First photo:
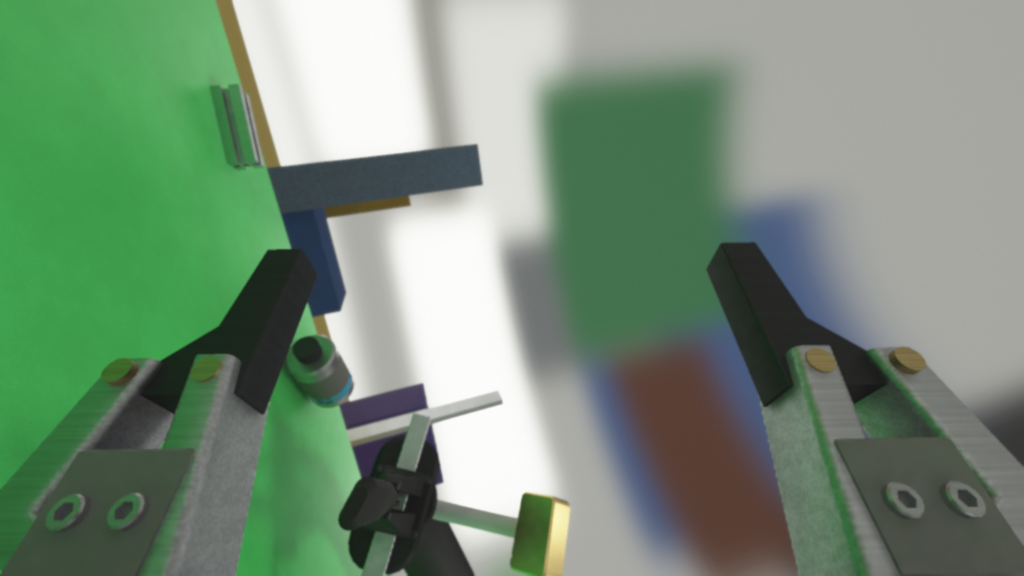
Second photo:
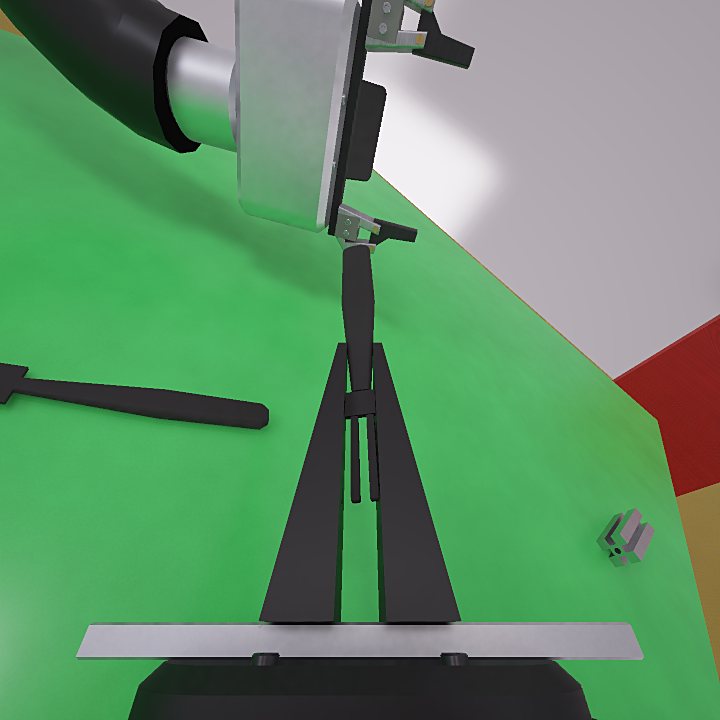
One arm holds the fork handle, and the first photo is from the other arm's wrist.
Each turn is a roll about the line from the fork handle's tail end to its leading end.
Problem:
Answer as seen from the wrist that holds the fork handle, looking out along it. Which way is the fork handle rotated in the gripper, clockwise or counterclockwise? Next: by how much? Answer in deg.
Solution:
10° counterclockwise
